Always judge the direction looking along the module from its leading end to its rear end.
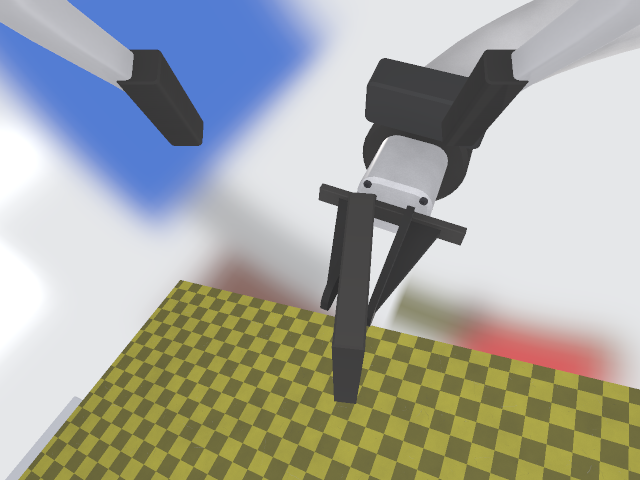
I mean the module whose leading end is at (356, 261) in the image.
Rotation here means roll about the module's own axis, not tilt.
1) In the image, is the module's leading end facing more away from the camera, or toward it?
toward

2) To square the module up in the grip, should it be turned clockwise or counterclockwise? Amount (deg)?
15 deg clockwise
